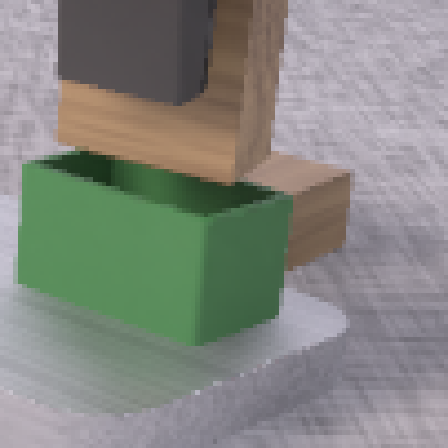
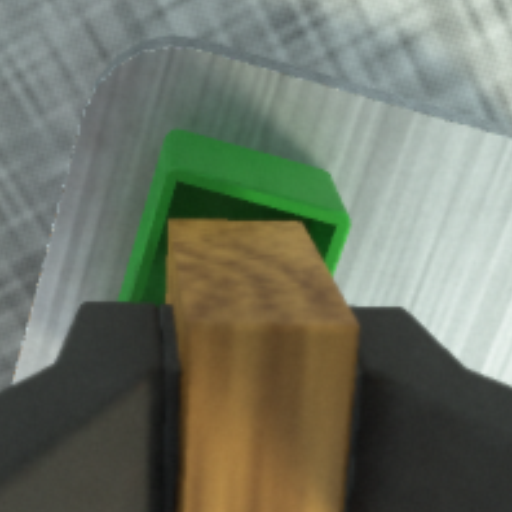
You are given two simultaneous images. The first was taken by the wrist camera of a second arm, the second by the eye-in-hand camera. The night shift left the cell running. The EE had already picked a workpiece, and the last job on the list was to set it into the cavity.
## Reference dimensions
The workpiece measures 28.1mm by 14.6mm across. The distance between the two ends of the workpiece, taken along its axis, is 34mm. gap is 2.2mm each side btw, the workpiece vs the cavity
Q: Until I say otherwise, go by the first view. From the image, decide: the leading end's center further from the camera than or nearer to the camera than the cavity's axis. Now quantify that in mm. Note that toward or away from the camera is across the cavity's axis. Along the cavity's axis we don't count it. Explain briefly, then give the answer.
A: The first view: leading end at (162, 152), cavity at (157, 178)
The second view: leading end at (228, 339), cavity at (215, 331)
Let g be the gap along the axis, d the offset away from the first view's camera, and s the offset to the right in the first view
s ≈ 0.3 mm
In the first view it looks 3.8 mm out along the axis: 0.96 g + 0.27 d = 3.8
In the second view it looks 1.4 mm across the axis (right is positive): -0.96 d - 0.28 s = 1.4
Solving: g = 4.4 mm, d = -1.5 mm
So: 1.5 mm nearer
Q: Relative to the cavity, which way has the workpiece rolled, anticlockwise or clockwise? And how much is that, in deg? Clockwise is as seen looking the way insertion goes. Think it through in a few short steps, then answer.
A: Across its leading end, its midline runs from (80, 132) to (247, 173)
Matched to the cavity, that would run from (92, 127) to (236, 178)
So it's rolled about 14° anticlockwise
So: 14° anticlockwise
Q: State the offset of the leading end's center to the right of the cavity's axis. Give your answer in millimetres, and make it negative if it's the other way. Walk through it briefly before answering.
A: Leading end at (162, 152), cavity at (157, 178)
Gap along the axis ≈ 4.4 mm
Pushed straight in, it lands at (159, 181)
Its miss has a component of 2.1 px to the right
Scale that way ≈ 6.73 px/mm
Offset = 2.1 / 6.73 = 0.3 mm
So: 0.3
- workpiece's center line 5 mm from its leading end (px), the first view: (165, 120)
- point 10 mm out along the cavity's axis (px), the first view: (164, 113)
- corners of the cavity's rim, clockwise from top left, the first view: (34, 162), (113, 143), (282, 194), (206, 216)
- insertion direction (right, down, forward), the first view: [-0.09, 0.94, 0.32]
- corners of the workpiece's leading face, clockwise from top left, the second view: (172, 222), (296, 224), (280, 449), (164, 448)
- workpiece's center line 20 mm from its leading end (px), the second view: (246, 411)
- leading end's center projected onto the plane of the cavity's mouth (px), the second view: (227, 325)
